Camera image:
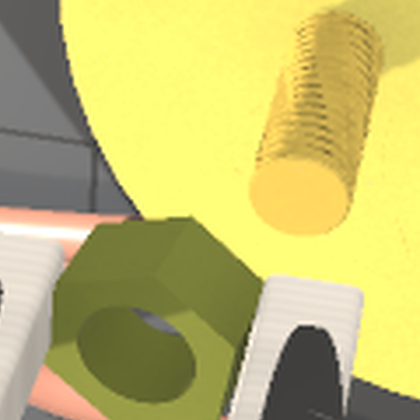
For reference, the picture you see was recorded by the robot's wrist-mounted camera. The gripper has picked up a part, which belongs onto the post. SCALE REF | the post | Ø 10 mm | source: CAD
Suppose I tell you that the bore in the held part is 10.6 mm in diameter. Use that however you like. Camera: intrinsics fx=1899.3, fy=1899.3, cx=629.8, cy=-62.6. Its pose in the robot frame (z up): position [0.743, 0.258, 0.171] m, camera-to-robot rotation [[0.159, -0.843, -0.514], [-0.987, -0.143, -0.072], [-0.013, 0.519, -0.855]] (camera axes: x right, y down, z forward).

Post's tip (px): [299, 198]
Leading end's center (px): [175, 290]
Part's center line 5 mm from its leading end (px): [153, 328]
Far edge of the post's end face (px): [287, 236]
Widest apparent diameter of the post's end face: 104 px
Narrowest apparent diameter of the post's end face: 79 px
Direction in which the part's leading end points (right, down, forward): [0.18, -0.48, 0.86]
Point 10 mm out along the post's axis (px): [280, 270]
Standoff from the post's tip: 12.1 mm
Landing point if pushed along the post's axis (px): [204, 203]
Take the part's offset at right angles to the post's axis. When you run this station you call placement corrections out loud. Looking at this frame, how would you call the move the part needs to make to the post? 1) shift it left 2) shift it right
2
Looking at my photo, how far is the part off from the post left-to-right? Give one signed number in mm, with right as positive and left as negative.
-8.3 mm
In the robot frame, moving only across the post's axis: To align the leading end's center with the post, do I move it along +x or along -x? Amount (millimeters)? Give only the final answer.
+x, 2.1 mm
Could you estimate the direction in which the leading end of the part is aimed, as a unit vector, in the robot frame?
[-0.01, -0.17, -0.98]
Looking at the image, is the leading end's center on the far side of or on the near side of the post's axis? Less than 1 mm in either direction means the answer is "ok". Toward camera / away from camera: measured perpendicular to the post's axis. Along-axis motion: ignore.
Far side
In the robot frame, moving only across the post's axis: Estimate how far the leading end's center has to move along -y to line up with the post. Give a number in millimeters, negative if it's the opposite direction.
8.7
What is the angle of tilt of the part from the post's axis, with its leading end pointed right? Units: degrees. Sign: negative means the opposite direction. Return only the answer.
10
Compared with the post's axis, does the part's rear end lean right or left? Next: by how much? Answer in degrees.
Left, 10°
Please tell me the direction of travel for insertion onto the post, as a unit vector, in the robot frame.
[0.00, 0.00, -1.00]
